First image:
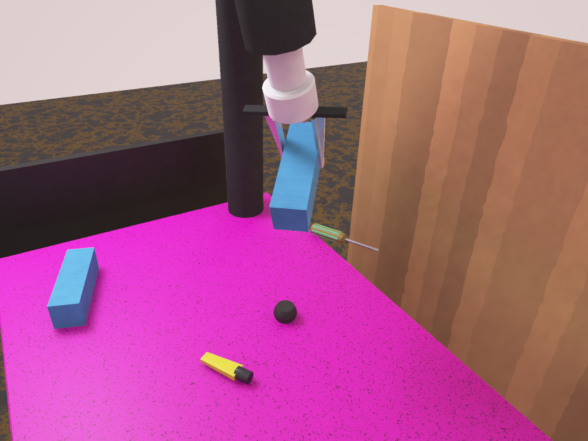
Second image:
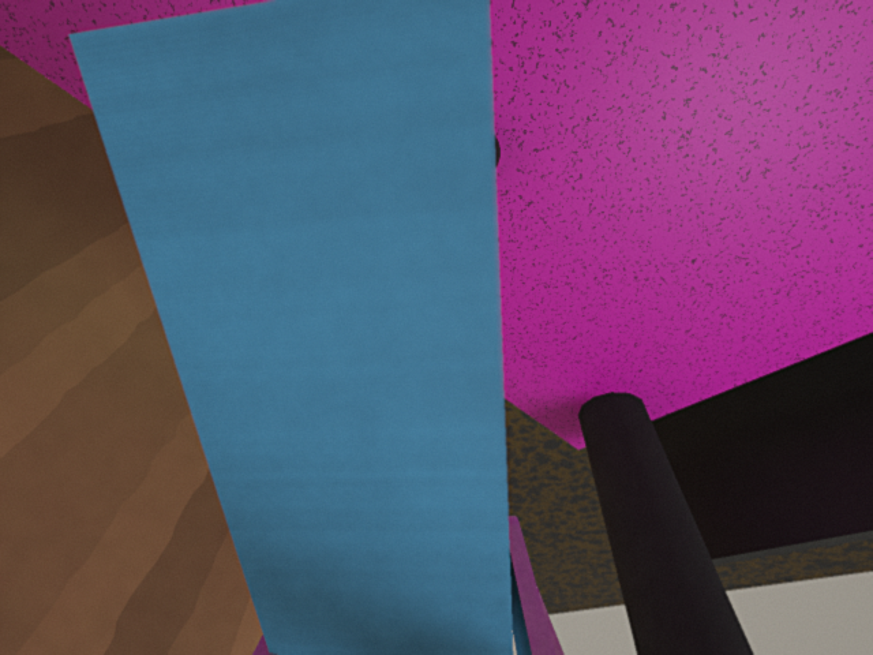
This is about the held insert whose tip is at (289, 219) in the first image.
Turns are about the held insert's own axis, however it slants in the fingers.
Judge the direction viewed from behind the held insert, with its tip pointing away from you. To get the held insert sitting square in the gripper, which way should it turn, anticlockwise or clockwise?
clockwise
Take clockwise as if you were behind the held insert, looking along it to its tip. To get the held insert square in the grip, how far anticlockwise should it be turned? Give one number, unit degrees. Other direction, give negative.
-5
